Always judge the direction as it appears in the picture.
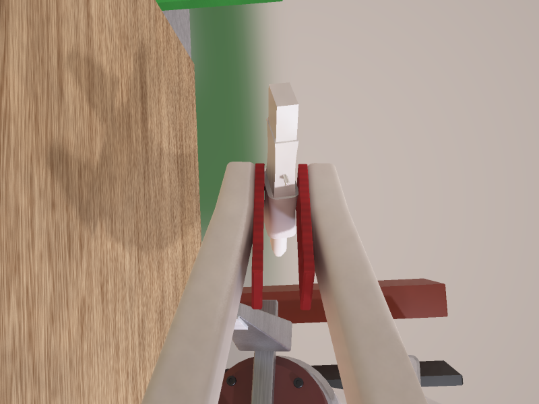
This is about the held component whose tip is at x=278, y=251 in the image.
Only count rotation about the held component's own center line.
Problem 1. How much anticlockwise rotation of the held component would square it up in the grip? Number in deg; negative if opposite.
-12
